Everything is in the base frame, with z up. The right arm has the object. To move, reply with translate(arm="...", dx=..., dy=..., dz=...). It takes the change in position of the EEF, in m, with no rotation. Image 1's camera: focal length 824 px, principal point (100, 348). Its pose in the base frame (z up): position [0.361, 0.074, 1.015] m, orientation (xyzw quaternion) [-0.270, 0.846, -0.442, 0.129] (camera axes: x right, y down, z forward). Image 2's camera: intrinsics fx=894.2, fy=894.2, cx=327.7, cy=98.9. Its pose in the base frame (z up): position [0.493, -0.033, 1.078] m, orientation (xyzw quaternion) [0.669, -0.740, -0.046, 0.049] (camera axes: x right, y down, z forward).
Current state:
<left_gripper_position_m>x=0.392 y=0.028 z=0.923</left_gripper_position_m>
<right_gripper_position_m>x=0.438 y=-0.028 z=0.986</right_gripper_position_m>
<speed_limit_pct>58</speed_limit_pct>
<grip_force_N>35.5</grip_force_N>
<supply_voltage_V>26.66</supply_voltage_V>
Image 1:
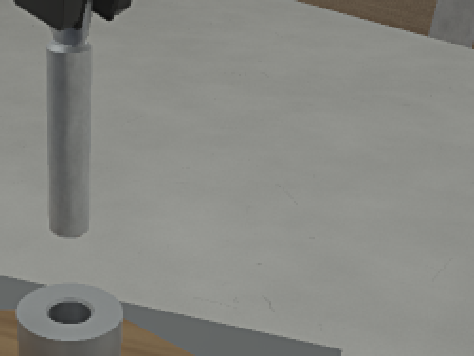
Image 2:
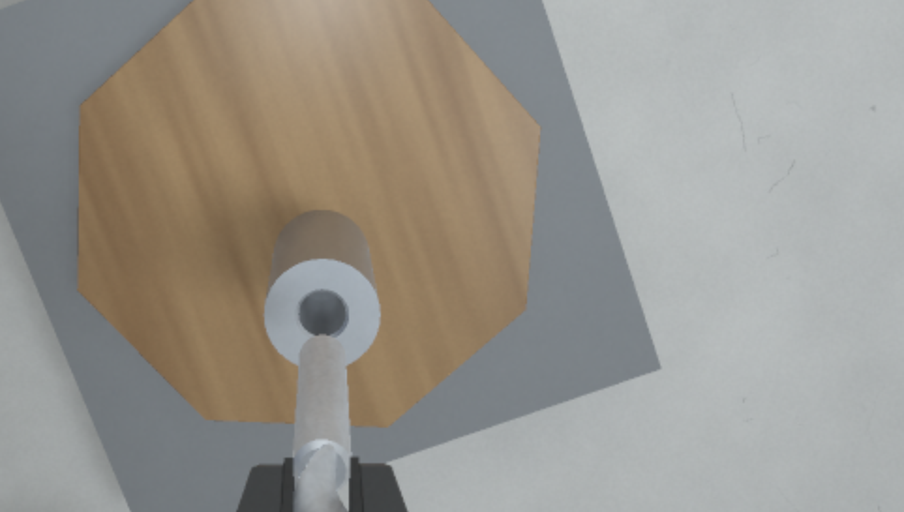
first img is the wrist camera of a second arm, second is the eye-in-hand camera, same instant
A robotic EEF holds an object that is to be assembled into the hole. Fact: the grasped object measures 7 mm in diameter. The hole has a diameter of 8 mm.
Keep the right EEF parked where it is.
translate(arm="right", dx=0.000, dy=0.000, dz=0.000)
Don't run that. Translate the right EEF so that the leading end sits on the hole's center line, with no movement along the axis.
translate(arm="right", dx=0.000, dy=0.000, dz=0.000)
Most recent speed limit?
58%
